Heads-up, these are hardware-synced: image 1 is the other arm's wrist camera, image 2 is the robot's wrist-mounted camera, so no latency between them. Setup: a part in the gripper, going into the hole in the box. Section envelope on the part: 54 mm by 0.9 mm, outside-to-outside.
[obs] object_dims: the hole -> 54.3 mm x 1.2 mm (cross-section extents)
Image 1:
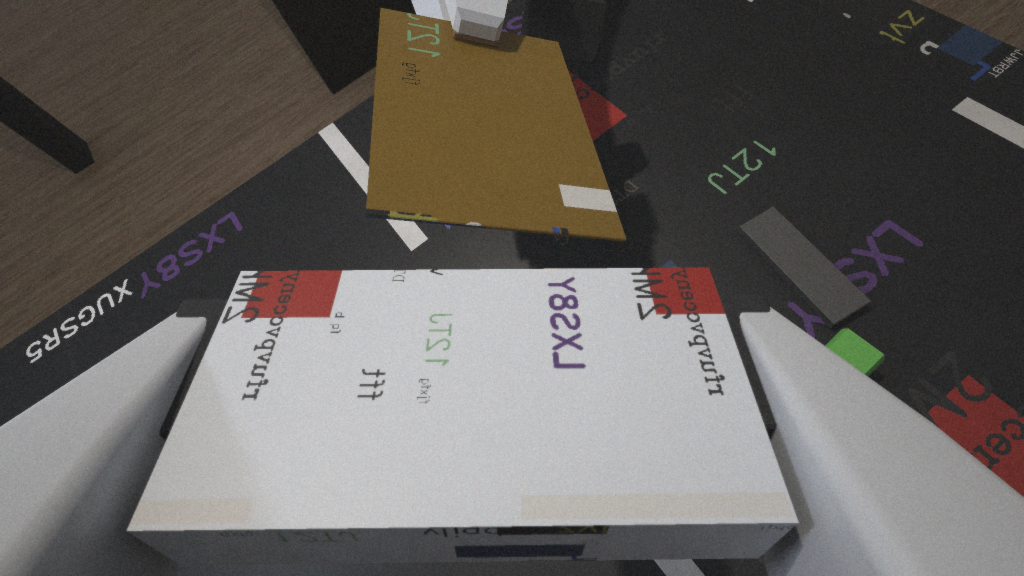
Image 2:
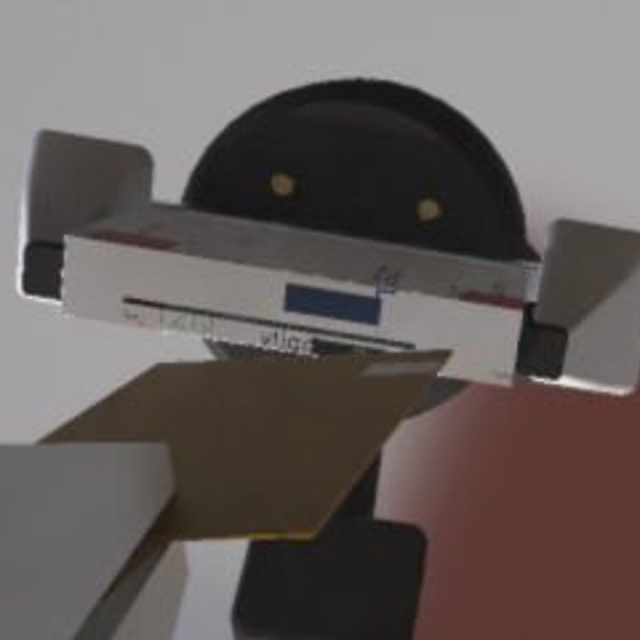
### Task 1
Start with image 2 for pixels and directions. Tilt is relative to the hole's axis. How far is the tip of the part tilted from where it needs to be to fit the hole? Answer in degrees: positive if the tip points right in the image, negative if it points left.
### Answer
+6°

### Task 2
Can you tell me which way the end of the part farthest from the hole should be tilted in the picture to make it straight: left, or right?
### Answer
Right

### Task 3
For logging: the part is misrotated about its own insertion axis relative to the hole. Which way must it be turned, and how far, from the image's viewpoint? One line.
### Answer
clockwise 14 degrees

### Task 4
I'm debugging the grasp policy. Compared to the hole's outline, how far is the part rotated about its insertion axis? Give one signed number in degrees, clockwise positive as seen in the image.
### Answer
-14°

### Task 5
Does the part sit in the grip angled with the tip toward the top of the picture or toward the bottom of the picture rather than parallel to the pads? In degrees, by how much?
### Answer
2 deg up

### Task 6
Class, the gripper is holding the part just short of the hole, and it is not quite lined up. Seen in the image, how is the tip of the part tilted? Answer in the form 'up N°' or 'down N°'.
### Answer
up 2°

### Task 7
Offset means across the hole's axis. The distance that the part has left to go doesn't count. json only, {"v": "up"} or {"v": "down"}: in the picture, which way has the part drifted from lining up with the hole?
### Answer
{"v": "down"}

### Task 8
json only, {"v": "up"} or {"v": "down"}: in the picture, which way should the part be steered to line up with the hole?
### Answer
{"v": "up"}

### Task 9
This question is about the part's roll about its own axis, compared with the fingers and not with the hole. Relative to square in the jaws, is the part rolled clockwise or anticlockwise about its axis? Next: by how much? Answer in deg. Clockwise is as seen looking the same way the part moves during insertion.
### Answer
1 deg clockwise
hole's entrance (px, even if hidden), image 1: (456, 286)
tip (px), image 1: (504, 229)
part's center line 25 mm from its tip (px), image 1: (492, 152)
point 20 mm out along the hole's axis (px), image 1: (461, 216)
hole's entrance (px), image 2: (270, 323)
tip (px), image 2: (304, 358)
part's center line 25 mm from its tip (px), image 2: (259, 397)
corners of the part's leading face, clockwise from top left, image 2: (165, 362), (445, 349), (445, 353), (166, 367)
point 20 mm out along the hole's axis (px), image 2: (246, 346)
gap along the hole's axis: 13.5 mm
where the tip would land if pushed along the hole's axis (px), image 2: (317, 342)
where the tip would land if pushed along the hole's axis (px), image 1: (504, 278)

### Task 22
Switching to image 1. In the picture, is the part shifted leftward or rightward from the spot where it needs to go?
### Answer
It's shifted rightward.
